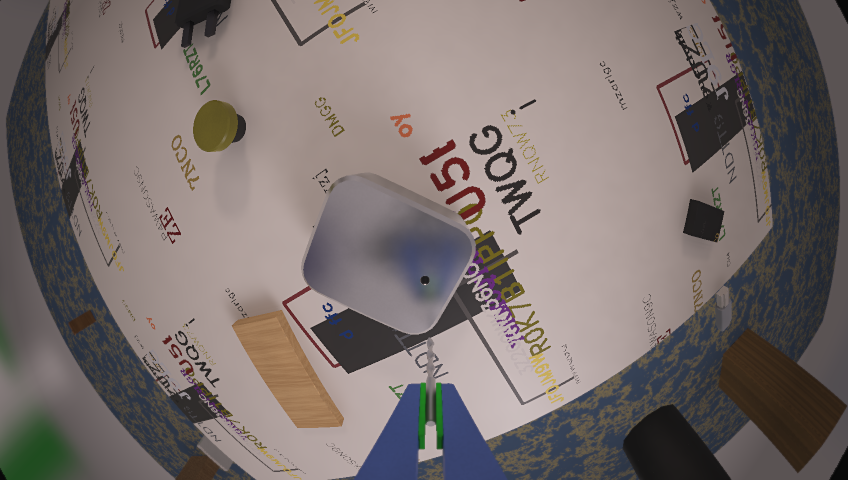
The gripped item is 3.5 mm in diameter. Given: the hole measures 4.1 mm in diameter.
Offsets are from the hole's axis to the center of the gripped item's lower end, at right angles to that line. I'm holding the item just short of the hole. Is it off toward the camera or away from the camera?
It's off away from the camera.

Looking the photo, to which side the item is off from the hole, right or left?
Right

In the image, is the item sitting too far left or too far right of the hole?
Right

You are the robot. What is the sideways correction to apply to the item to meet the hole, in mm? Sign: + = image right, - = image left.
-2.8 mm
